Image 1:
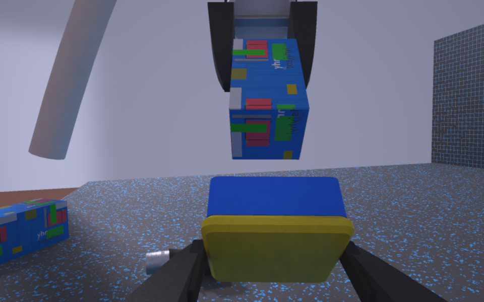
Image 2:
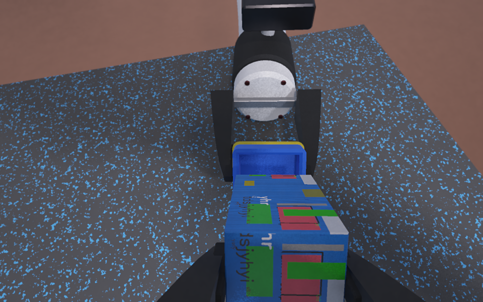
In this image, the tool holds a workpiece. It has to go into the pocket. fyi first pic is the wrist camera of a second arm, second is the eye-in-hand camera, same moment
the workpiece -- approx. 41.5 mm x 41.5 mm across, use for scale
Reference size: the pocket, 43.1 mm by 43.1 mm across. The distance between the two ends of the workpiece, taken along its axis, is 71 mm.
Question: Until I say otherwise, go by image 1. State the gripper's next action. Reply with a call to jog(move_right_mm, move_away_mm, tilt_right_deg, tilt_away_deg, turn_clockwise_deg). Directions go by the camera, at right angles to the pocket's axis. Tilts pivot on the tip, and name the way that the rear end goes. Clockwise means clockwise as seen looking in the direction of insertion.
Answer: jog(0.0, 0.0, 0, 0, 0)
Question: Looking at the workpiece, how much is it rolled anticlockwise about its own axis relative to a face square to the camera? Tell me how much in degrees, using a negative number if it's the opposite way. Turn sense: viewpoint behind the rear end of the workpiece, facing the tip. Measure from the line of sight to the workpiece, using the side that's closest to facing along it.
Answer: 5
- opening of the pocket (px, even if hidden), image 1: (270, 210)
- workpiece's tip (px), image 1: (267, 136)
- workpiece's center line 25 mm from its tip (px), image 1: (265, 107)
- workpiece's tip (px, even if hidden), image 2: (272, 209)
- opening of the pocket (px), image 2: (269, 184)
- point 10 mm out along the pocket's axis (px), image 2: (269, 188)
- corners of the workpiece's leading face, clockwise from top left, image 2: (237, 175), (309, 175), (307, 242), (237, 241)
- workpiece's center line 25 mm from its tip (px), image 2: (275, 229)
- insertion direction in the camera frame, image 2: [0.04, -0.20, 0.98]
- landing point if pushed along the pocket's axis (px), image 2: (269, 184)
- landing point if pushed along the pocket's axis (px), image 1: (270, 210)
